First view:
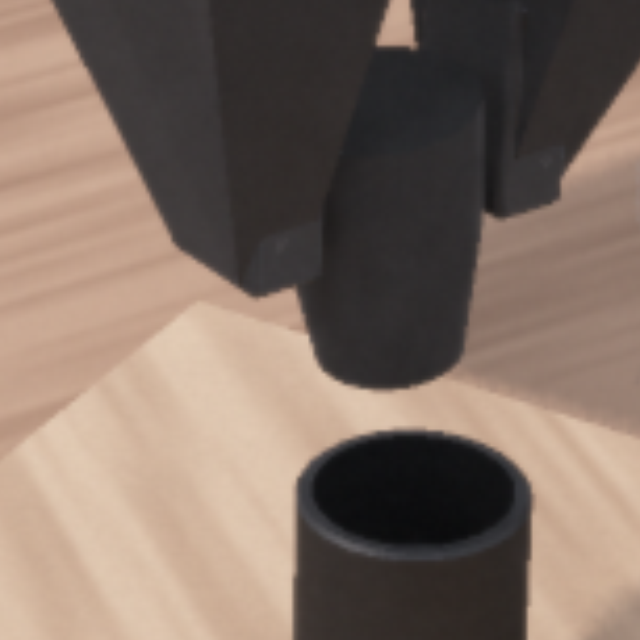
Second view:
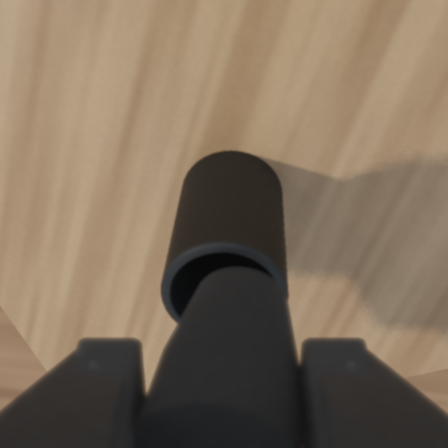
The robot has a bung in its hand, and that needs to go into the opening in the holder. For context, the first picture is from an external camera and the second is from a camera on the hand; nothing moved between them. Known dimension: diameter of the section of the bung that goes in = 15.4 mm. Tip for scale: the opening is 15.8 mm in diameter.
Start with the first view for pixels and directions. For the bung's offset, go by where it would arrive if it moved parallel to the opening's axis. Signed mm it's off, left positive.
2.1 mm
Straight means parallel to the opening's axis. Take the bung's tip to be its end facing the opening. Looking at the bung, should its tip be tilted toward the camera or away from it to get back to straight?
toward
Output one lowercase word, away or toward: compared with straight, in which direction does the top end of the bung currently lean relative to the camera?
toward
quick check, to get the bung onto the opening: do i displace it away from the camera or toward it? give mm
toward the camera, 6.6 mm
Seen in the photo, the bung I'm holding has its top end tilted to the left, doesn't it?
Yes
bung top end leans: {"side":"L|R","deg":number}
{"side":"L","deg":4}
